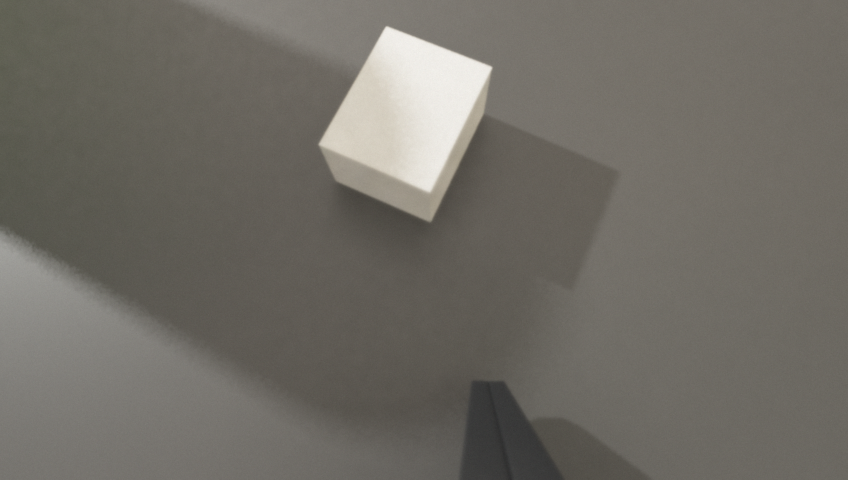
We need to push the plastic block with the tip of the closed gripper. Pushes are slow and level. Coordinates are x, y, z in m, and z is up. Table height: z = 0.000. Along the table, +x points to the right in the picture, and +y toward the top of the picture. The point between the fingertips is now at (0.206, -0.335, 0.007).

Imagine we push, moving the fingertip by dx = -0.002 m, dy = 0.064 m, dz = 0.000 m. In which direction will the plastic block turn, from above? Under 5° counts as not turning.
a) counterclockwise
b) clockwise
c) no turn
a

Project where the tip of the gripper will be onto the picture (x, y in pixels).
(465, 93)

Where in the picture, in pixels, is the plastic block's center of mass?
(409, 127)
